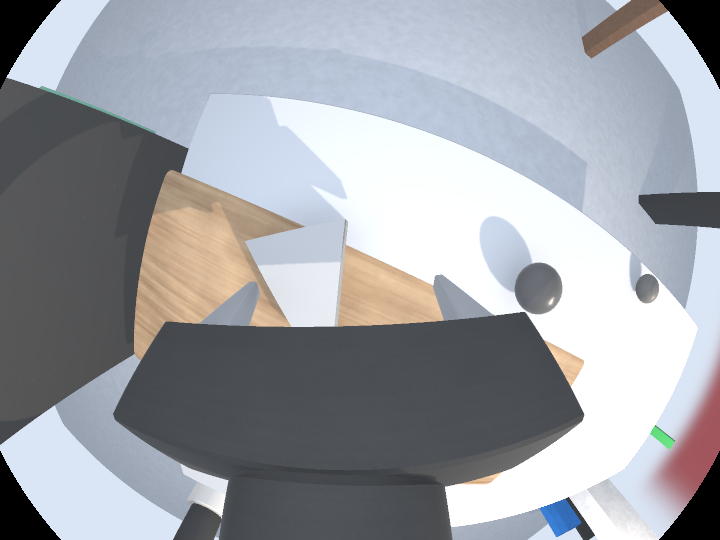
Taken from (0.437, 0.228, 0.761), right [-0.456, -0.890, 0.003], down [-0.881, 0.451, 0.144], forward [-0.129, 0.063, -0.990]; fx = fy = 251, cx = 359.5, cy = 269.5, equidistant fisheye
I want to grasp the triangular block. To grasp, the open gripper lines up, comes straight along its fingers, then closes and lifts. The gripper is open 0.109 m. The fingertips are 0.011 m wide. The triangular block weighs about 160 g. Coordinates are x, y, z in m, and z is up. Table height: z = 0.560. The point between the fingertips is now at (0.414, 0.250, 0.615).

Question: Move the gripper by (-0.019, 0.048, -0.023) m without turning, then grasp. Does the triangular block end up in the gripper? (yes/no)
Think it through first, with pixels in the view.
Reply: Open fingertips: (235, 329) and (375, 329)
Their height above the table: 0.032 m
Way in: clear.
The fingers overlap it by 0.017 m from their tips.
Width at the pads: 0.025 m
Once gripped, the pads press on it about 15° from head-on.
Weight: about 160 g
Center of mass: (310, 281)
The pads can hold that.
Answer: yes

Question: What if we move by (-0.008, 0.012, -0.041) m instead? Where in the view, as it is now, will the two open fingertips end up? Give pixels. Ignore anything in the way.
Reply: (271, 292) and (409, 287)

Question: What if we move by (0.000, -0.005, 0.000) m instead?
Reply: (264, 284) and (440, 278)
